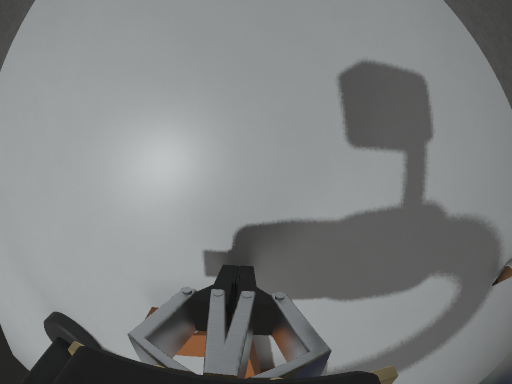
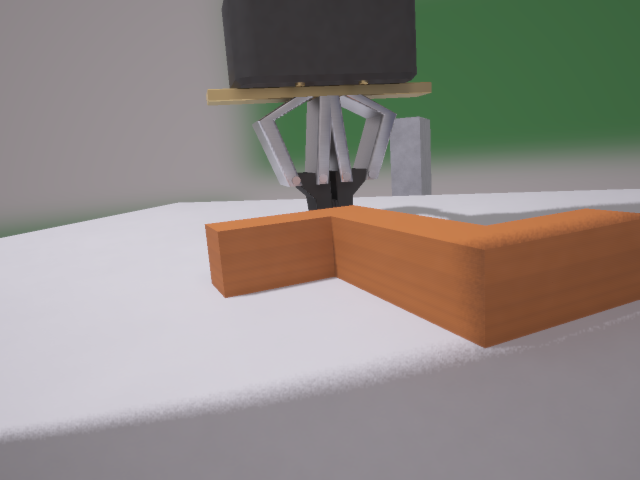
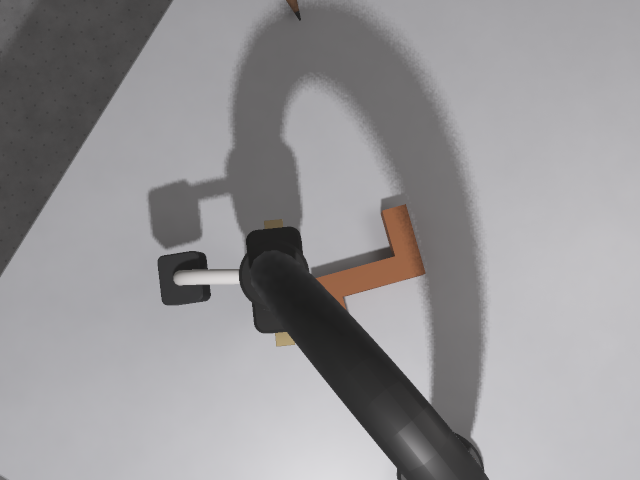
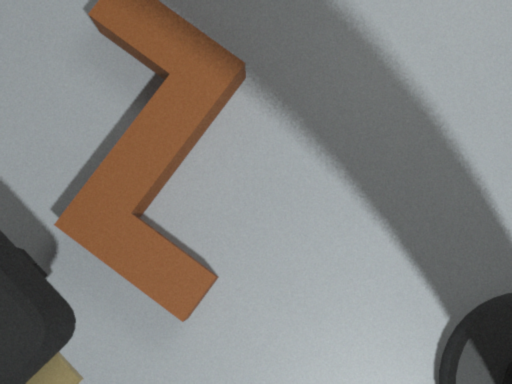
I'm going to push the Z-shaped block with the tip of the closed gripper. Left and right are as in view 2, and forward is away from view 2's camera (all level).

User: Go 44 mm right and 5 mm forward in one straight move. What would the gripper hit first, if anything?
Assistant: Nothing
